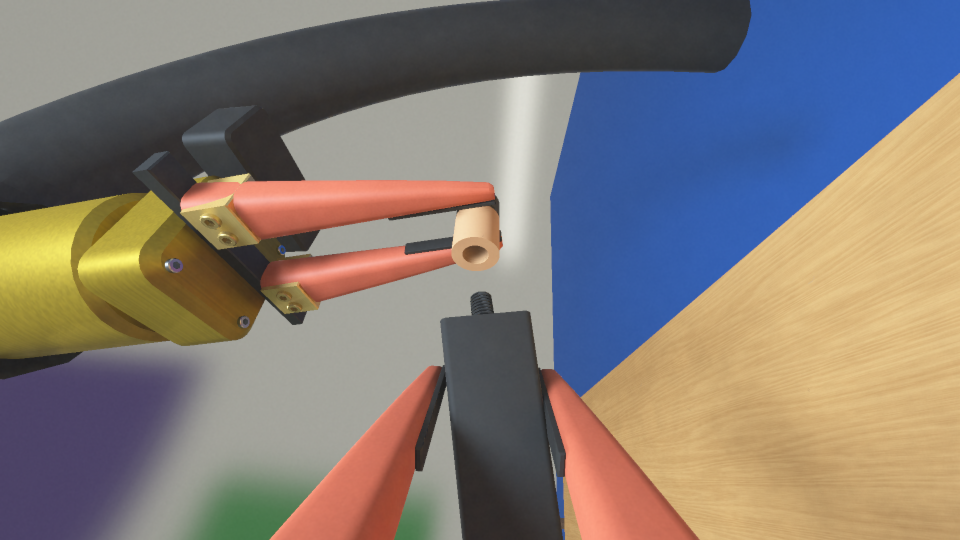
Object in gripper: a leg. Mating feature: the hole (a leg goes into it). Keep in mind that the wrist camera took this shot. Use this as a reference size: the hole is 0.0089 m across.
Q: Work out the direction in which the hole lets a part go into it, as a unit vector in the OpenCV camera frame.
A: [0.04, -0.74, 0.67]

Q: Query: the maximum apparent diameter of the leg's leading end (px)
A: 21 px

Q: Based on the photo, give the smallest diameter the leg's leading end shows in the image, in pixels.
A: 13 px

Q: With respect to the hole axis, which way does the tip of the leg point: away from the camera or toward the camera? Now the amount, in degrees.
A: away, 0.6°

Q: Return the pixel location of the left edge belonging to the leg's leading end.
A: (470, 298)

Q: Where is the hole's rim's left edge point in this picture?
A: (462, 254)

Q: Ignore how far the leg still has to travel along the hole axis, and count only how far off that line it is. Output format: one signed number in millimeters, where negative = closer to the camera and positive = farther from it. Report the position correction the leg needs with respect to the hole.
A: -15.2

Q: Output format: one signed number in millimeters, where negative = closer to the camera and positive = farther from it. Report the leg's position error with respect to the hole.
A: 15.2

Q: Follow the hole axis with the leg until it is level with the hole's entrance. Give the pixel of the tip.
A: (481, 283)

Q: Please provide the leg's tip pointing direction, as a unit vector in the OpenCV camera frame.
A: [-0.10, -0.74, 0.67]

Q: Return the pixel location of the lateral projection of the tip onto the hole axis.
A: (474, 269)

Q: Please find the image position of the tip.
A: (480, 297)

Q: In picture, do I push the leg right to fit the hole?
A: No

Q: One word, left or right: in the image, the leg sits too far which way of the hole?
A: right

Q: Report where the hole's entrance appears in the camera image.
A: (475, 254)

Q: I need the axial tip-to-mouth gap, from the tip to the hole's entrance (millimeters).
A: 6.5 mm

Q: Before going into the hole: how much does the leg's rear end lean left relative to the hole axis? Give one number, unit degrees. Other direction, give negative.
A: -7.7

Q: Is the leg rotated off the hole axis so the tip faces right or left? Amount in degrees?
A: left, 7.7°
